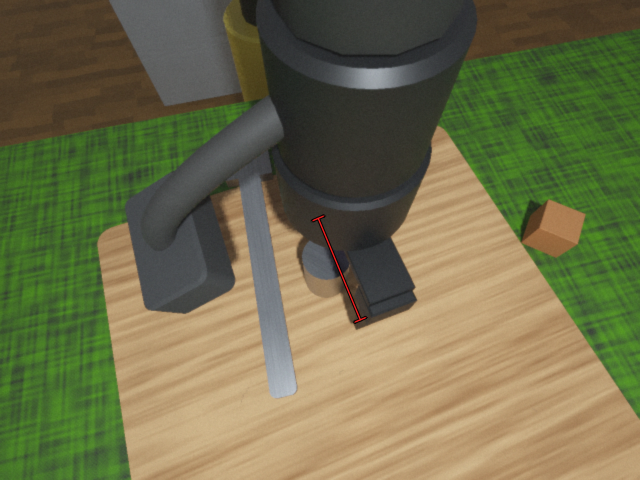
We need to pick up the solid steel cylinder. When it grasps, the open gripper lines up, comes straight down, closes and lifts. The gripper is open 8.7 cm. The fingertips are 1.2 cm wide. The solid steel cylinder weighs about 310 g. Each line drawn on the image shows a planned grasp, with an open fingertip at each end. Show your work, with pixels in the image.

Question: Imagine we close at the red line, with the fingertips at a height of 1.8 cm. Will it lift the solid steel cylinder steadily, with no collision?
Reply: Open fingertips: (318, 218) and (360, 319)
Way in: clear.
The fingers overlap it by 2.7 cm from their tips.
Width at the pads: 3.2 cm
Once gripped, the pads press on it about 15° from head-on.
Weight: about 310 g
Center of mass: (326, 267), 1.0 cm horizontally from the middle of where it's gripped
The pads can hold that.
Answer: Yes
